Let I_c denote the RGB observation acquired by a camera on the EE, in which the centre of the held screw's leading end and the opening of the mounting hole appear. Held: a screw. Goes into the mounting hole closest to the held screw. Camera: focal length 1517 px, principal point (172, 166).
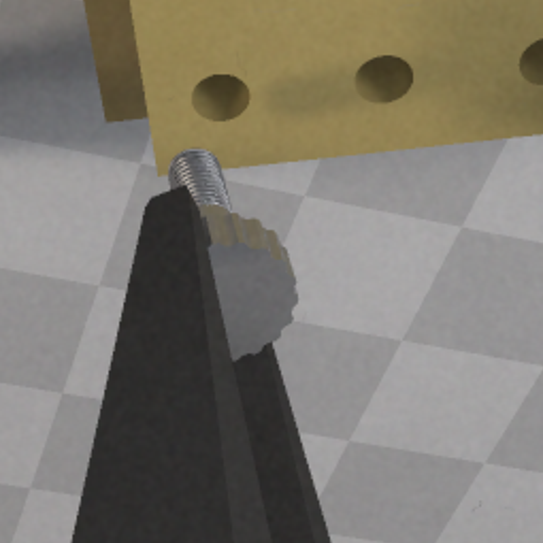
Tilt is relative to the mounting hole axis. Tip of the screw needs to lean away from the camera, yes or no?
No
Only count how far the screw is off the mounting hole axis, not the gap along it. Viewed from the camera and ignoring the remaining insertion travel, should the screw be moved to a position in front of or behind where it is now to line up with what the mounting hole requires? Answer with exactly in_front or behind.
in_front
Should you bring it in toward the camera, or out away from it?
In toward the camera
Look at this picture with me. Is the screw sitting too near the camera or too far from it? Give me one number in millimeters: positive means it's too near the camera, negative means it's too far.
-1.5 mm
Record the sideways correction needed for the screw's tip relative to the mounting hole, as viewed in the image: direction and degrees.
Right, 5°
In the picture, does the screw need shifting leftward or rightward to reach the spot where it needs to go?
It needs shifting rightward.
